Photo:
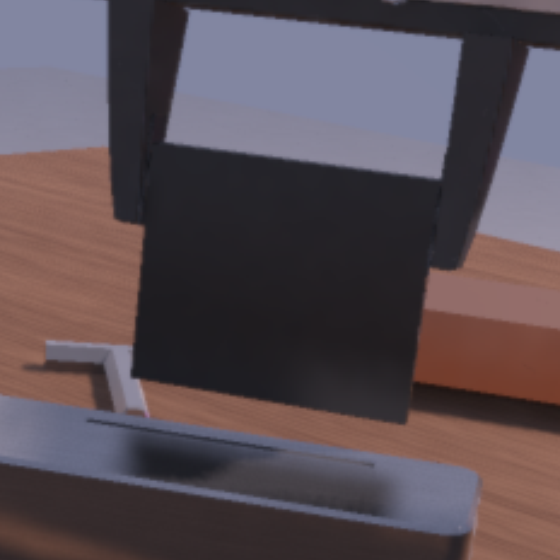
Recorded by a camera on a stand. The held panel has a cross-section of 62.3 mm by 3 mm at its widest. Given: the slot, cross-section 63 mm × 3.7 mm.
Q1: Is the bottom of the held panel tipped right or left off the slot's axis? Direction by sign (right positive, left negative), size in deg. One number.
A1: 0
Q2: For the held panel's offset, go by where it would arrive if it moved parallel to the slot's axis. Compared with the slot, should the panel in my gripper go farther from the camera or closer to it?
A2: It should go closer to the camera.
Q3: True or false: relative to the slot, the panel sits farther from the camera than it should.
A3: True
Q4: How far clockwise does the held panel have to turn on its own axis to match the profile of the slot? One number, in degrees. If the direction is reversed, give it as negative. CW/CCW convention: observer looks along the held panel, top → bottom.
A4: -4
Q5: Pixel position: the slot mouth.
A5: (227, 440)
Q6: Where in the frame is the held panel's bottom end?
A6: (266, 399)
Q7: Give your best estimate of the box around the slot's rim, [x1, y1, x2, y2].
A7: [84, 416, 374, 466]
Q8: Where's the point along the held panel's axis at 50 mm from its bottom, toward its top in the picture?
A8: (293, 172)
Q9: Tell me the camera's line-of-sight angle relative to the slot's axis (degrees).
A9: 73 deg
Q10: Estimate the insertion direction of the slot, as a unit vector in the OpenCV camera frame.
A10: [-0.08, 0.94, 0.34]
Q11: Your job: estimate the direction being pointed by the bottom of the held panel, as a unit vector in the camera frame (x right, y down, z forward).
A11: [-0.08, 0.94, 0.34]
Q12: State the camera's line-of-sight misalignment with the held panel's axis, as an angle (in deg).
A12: 74 deg
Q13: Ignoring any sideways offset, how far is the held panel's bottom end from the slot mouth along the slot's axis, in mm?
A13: 6.3 mm
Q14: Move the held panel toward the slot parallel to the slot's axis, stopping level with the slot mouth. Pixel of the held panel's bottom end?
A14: (263, 427)
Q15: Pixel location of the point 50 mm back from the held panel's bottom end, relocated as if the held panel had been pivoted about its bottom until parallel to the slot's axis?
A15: (293, 172)
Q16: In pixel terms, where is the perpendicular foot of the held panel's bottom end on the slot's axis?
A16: (230, 412)
